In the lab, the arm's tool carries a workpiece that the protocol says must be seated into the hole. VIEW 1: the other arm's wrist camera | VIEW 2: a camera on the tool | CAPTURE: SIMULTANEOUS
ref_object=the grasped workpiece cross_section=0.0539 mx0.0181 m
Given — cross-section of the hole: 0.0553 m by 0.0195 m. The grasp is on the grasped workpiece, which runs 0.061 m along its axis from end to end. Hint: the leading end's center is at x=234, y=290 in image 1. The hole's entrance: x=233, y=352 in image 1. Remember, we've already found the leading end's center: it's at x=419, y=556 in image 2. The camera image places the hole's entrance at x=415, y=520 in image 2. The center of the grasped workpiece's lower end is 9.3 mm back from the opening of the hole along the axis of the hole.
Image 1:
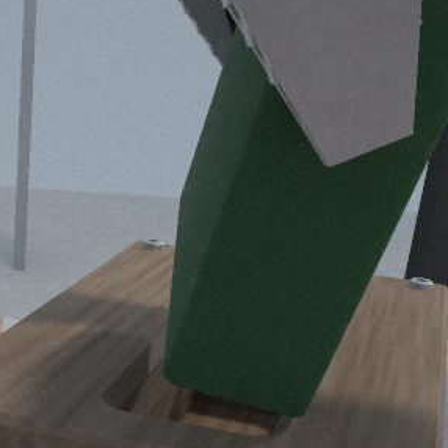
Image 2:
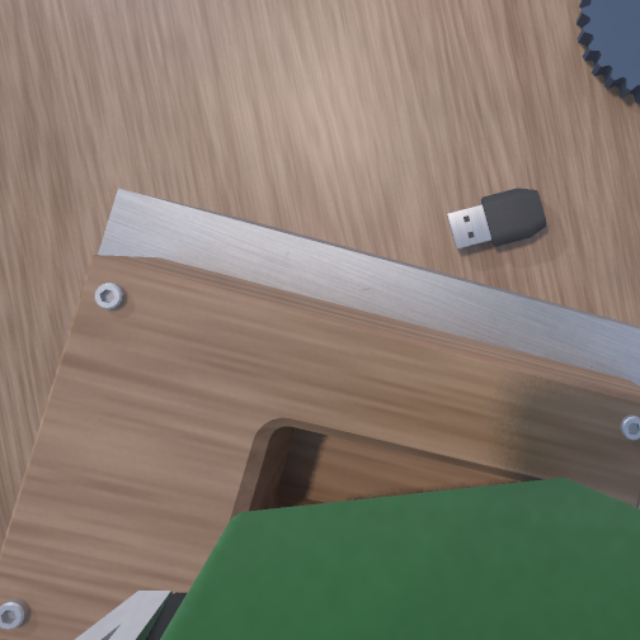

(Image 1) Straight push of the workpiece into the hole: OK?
Not yet. Tilt the workpiece's rear end 12 deg left and 13 deg to the far side, pivoting on its leading end. Twist it 14 deg clockwise, as seen from its rear end. Shift the workpiece 0.9 mm right and 1.4 mm to the far side. Then slide it straight in.
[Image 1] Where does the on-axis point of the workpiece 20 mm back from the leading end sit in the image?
x=286, y=156
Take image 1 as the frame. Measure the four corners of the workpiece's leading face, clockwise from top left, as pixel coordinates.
x=180, y=192, x=289, y=223, x=307, y=422, x=161, y=382
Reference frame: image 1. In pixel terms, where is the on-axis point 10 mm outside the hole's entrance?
x=242, y=284
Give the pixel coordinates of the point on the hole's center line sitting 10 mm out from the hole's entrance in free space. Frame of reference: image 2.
x=410, y=551
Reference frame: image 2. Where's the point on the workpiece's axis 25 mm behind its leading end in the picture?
x=461, y=630
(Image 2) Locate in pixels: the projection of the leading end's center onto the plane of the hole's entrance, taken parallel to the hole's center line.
x=423, y=526
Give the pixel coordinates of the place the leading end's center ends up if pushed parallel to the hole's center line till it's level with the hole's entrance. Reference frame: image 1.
x=226, y=354
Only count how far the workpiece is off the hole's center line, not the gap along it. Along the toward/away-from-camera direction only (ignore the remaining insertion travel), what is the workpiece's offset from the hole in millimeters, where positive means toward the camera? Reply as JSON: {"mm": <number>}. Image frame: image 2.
{"mm": -0.9}
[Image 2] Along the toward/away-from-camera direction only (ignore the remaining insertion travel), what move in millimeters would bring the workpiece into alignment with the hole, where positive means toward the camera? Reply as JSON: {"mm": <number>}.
{"mm": 0.9}
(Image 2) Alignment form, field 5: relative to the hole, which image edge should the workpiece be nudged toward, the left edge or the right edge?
Left edge
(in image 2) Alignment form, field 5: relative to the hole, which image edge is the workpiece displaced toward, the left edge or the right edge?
Right edge
